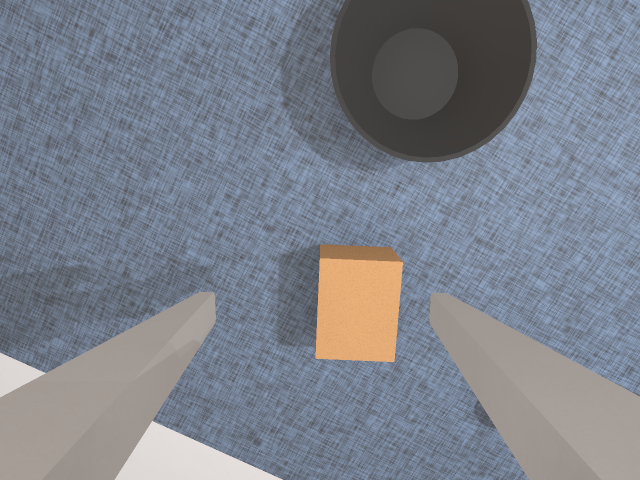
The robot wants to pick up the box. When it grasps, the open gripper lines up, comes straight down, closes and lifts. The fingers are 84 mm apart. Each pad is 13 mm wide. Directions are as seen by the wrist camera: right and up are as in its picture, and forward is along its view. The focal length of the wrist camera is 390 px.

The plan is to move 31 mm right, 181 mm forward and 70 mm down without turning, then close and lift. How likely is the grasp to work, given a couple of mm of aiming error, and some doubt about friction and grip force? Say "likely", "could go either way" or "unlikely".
unlikely

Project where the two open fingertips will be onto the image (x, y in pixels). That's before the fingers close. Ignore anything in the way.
(307, 352) and (406, 352)
